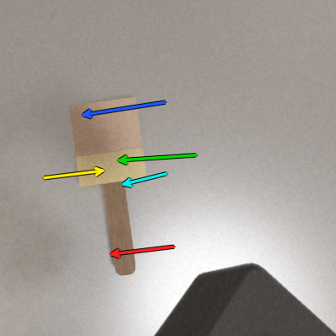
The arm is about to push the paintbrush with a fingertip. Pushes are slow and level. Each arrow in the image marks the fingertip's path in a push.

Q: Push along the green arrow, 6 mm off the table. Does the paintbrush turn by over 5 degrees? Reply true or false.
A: true
